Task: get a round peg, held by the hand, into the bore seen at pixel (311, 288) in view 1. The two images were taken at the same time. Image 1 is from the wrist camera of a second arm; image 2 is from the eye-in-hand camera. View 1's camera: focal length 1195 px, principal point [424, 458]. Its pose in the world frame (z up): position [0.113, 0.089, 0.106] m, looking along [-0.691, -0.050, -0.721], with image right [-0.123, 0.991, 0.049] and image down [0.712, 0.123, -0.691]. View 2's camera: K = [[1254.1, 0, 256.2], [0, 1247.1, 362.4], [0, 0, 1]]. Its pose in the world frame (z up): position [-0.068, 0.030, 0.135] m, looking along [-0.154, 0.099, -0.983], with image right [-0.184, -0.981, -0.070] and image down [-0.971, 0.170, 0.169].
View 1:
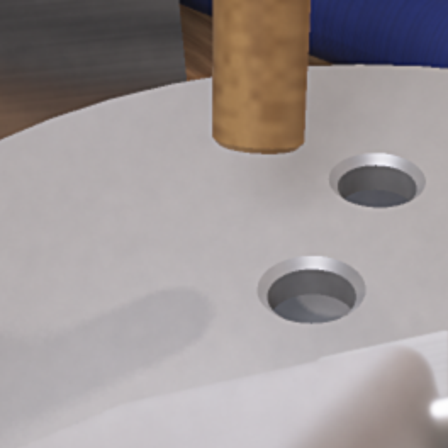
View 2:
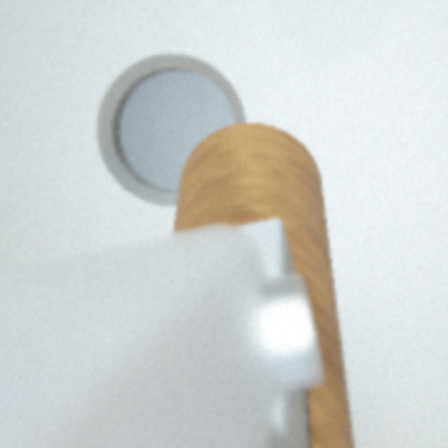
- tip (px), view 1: [258, 145]
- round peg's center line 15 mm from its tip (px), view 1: [260, 58]
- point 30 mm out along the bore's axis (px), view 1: [308, 148]
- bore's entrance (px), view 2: [171, 130]
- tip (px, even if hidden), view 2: [251, 187]
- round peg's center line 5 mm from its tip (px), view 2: [250, 203]
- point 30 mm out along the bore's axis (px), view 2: [134, 127]
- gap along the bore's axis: 23.8 mm
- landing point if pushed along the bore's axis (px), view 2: [264, 181]
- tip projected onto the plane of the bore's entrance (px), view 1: [264, 253]
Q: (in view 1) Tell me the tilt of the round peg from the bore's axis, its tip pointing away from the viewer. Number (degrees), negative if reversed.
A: -20
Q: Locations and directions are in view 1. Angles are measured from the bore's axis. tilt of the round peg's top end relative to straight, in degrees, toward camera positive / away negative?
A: -20°
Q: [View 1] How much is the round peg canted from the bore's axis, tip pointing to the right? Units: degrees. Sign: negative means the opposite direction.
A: -4
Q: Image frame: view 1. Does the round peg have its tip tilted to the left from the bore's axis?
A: yes
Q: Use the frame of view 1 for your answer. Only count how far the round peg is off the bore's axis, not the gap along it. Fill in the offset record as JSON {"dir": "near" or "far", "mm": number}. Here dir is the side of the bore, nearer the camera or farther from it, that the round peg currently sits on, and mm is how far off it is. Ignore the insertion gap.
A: {"dir": "far", "mm": 11.2}
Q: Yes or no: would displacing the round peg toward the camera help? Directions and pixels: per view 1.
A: Yes
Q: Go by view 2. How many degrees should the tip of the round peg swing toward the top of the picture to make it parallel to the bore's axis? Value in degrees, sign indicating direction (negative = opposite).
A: -20
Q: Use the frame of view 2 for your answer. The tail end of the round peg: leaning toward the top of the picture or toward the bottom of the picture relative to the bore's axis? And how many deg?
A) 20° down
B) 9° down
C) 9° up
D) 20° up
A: A
